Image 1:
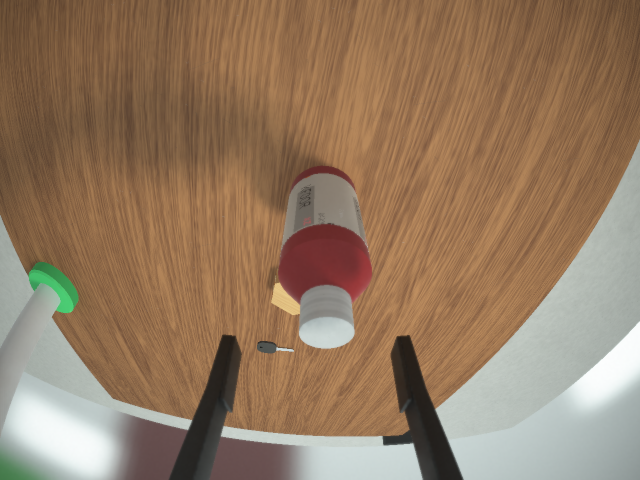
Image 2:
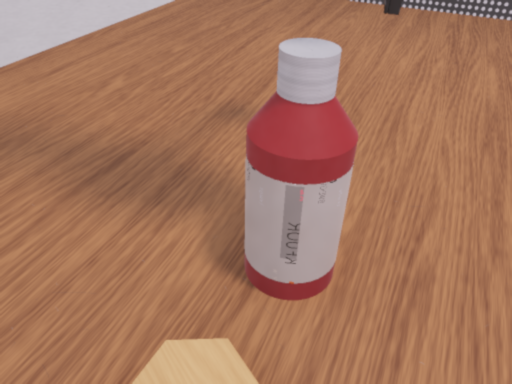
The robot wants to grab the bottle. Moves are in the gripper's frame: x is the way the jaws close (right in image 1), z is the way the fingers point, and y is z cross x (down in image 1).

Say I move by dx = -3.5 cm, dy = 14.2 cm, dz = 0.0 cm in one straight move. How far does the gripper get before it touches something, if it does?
All the way

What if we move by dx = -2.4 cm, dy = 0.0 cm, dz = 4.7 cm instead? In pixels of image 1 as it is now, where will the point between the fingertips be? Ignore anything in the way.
(273, 274)

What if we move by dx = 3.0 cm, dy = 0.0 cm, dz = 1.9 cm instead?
(377, 312)
